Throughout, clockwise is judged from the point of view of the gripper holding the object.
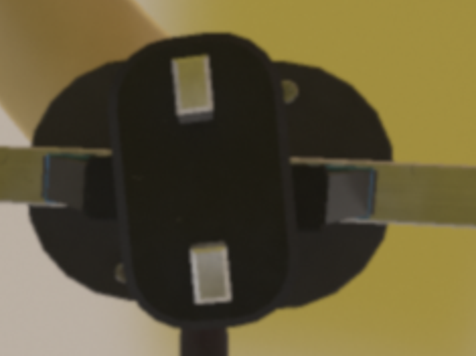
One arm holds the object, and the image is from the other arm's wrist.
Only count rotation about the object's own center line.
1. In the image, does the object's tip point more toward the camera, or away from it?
toward

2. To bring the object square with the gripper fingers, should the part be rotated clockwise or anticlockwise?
anticlockwise

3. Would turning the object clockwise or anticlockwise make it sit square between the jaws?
anticlockwise
